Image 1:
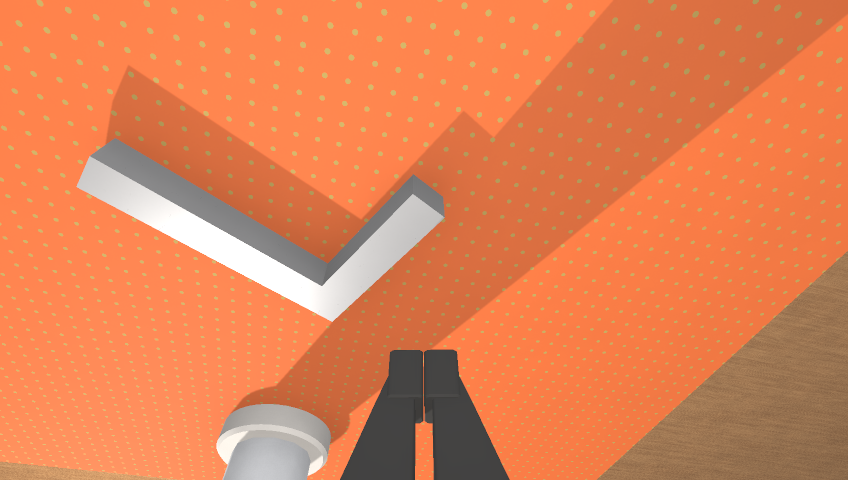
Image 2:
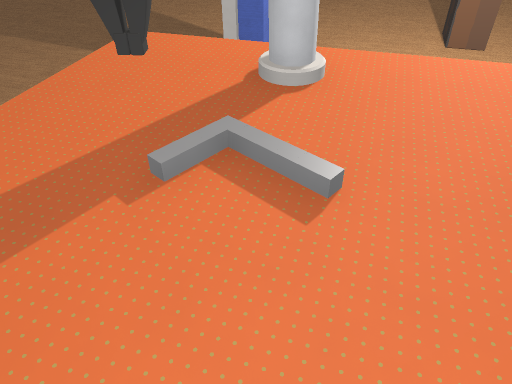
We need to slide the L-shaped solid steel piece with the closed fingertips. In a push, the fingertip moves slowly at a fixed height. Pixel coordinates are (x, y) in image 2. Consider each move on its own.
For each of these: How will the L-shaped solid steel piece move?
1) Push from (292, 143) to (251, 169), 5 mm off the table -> It slides, and turns clockwise by about 25° (seen from above).
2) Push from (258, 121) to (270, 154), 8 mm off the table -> It slides, and turns clockwise by about 10° (seen from above).
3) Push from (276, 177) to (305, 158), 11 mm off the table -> It slides, and turns counterclockwise by about 20° (seen from above).
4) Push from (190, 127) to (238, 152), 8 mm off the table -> It slides along with almost no turn.
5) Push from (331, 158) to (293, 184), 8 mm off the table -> It slides, and turns clockwise by about 25° (seen from above).
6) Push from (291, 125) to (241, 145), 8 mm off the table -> It slides, and turns counterclockwise by about 15° (seen from above).
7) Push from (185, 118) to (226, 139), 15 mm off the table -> It slides along with almost no turn.
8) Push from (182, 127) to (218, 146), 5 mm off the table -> It slides along with almost no turn.
